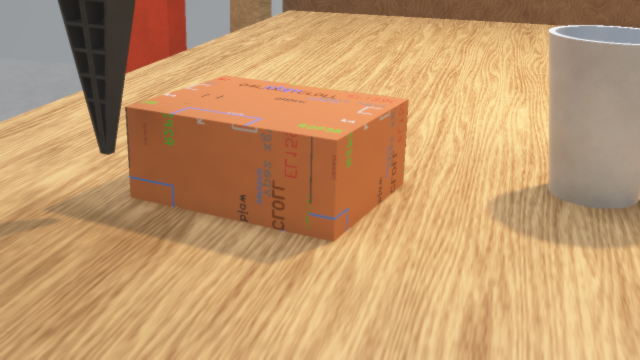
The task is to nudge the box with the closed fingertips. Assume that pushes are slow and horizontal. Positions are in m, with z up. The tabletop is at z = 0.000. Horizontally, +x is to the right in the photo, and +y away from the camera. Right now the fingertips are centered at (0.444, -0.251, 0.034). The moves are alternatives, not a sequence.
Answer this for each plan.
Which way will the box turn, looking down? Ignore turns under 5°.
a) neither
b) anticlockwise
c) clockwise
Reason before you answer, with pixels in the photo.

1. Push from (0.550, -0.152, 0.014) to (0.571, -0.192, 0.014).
Center of mass: (272, 147)
Path: (308, 140) to (342, 159)
Looking along the push, its line passes 0.046 m left of the center of mass.
Pushing on the left turns it clockwise.
Answer: c

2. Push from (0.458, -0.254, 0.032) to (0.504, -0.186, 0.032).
Center of mass: (272, 147)
Path: (132, 158) to (234, 127)
Looking along the push, its line passes 0.035 m left of the center of mass.
Pushing on the left turns it clockwise.
Answer: c

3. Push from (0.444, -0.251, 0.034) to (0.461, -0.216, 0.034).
Center of mass: (272, 147)
Path: (107, 153) to (153, 135)
Looking along the push, its line passes 0.059 m left of the center of mass.
Pushing on the left turns it clockwise.
Answer: c

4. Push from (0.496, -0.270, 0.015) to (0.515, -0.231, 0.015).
Center of mass: (272, 147)
Path: (200, 199) to (245, 176)
Looking along the push, its line passes 0.004 m left of the center of mass.
That leaves almost no lever to turn it.
Answer: a

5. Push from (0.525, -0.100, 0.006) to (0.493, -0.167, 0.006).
Center of mass: (272, 147)
Path: (275, 130) to (219, 157)
Looking along the push, its line passes 0.053 m right of the center of mass.
Pushing on the right turns it counterclockwise.
Answer: b

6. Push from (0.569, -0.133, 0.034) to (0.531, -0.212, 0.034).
Center of mass: (272, 147)
Path: (337, 105) to (274, 135)
Looking along the push, its line passes 0.001 m left of the center of mass.
That leaves almost no lever to turn it.
Answer: a

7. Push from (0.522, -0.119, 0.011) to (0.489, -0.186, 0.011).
Center of mass: (272, 147)
Path: (269, 130) to (209, 158)
Looking along the push, its line passes 0.047 m right of the center of mass.
Pushing on the right turns it counterclockwise.
Answer: b

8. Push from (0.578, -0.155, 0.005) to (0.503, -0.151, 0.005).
Center of mass: (272, 147)
Path: (350, 155) to (238, 151)
Looking along the push, its line passes 0.059 m right of the center of mass.
Pushing on the right turns it counterclockwise.
Answer: b
